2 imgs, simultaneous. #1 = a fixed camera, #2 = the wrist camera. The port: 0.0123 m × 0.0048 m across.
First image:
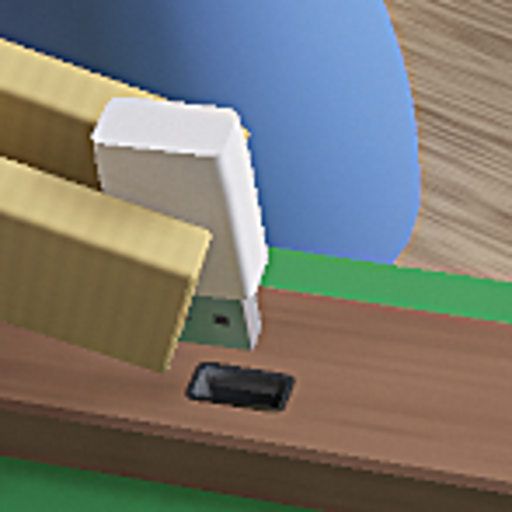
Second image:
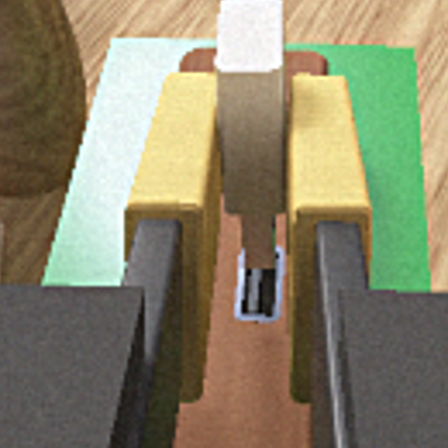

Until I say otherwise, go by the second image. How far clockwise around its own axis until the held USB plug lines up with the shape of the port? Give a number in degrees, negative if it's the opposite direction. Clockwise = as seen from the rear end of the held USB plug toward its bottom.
3

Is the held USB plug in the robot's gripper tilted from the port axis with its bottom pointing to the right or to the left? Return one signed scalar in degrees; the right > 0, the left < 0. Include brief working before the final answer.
Bottom at x=260, y=237
30 mm back along its center line: x=251, y=71
If it were straight, that would be at x=257, y=74
The difference has a component of 5.2 px to the left
At about 7.82 px/mm, that's 5.2 / 7.82 = 0.7 mm
Its rear end leans asin(0.7 / 30) = 1° that way, so its bottom points to the right
=> 1

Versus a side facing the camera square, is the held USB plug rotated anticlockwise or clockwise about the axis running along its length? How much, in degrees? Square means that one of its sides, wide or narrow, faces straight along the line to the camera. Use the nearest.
3° clockwise

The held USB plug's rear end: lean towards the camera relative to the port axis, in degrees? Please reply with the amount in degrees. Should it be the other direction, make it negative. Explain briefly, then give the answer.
If it were straight, the held USB plug would be seen about 42° from end-on
It's seen about 44° from end-on
Its rear end leans 44 - 42 = 2° further from the camera, so its bottom points nearer to the camera
=> -2
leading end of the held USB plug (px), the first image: x=213, y=333
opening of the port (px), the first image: x=240, y=387
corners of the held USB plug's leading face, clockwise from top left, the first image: x=173, y=315, x=262, y=326, x=252, y=352, x=163, y=340
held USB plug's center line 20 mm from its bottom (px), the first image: x=188, y=226
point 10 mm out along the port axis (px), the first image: x=227, y=340
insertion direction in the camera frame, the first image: [0.03, 0.62, 0.78]
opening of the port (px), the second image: x=260, y=282
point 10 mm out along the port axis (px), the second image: x=259, y=235
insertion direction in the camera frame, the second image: [0.01, 0.83, 0.56]
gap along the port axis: 11.4 mm
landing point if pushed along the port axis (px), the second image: x=261, y=291
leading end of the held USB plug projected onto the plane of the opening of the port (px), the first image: x=228, y=386
